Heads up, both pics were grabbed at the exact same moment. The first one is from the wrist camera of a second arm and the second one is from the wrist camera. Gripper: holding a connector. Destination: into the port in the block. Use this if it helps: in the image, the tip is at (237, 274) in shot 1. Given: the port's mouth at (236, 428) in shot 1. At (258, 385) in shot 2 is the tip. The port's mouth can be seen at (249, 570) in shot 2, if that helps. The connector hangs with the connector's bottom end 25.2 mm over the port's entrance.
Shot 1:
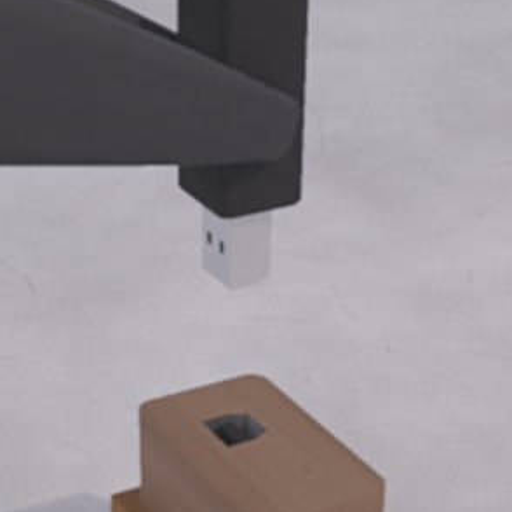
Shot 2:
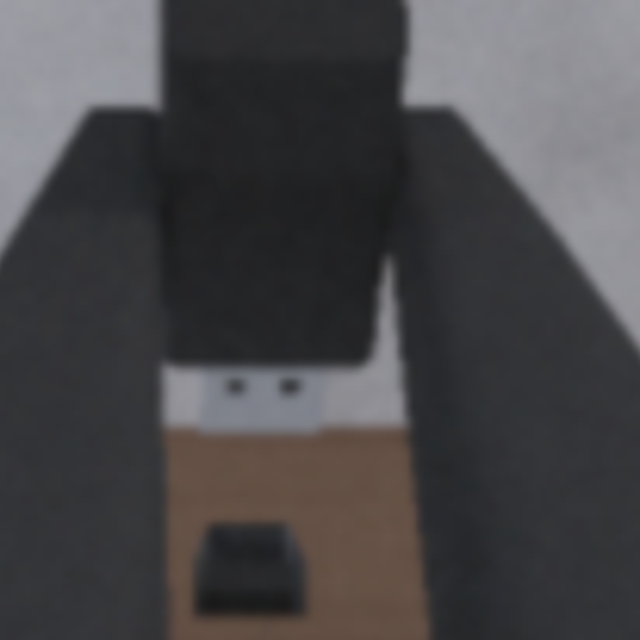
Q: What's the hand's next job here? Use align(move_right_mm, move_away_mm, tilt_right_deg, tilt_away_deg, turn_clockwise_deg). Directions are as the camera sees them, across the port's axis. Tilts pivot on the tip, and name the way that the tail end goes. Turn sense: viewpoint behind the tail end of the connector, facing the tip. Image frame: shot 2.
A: align(0.1, 0.0, 0, 0, 0)
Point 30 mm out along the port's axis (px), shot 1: (238, 244)
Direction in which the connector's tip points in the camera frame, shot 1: [-0.03, 0.84, 0.55]
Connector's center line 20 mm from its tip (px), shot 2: (268, 214)
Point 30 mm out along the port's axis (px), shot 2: (262, 346)
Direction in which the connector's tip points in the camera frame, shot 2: [0.00, 0.67, 0.74]
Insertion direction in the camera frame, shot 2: [0.00, 0.67, 0.74]
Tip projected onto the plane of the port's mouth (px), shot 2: (247, 570)
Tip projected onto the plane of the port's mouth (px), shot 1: (235, 427)
